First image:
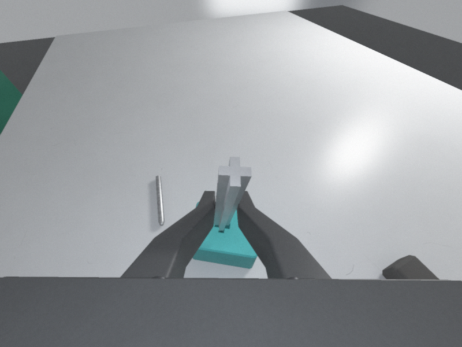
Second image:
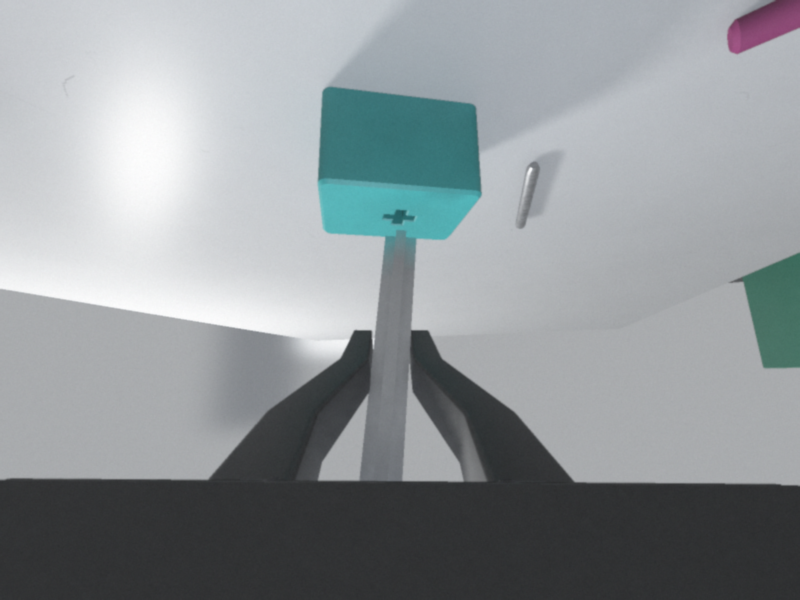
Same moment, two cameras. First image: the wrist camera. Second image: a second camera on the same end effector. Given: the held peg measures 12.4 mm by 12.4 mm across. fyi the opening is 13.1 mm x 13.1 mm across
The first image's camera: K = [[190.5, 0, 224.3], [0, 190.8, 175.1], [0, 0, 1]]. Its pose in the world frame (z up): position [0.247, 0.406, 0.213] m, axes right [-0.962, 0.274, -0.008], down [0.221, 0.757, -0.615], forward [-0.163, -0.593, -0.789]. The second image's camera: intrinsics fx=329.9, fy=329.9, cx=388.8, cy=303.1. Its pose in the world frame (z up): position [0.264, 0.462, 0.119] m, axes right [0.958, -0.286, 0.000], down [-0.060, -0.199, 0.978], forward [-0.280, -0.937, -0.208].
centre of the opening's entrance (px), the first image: (222, 225)
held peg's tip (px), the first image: (221, 222)
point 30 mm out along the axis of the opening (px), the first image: (221, 208)
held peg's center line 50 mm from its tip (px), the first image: (226, 204)
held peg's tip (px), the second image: (400, 239)
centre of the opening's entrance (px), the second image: (399, 218)
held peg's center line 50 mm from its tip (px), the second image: (390, 361)
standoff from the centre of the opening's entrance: 11 mm
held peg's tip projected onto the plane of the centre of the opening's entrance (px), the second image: (400, 215)
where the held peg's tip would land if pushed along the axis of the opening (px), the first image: (221, 227)
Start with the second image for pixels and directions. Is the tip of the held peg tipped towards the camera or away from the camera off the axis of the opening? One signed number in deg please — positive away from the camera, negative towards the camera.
12
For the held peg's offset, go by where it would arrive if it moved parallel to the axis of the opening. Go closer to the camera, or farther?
Farther.
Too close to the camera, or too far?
Too close.
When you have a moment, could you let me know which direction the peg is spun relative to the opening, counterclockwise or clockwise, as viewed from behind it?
Counterclockwise
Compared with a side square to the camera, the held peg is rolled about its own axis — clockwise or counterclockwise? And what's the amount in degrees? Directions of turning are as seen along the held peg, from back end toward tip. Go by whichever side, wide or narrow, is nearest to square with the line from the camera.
counterclockwise, 1 deg
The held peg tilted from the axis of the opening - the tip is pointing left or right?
right
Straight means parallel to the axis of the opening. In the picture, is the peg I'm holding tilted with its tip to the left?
No
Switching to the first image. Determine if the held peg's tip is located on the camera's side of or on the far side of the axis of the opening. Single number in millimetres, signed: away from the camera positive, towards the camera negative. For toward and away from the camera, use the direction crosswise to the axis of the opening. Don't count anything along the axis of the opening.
-2
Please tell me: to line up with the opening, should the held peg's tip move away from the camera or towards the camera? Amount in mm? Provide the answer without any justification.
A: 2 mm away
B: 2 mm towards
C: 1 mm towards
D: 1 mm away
A
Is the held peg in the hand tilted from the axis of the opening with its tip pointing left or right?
left
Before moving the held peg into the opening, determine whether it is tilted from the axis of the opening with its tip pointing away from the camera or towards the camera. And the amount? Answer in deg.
away, 13 deg
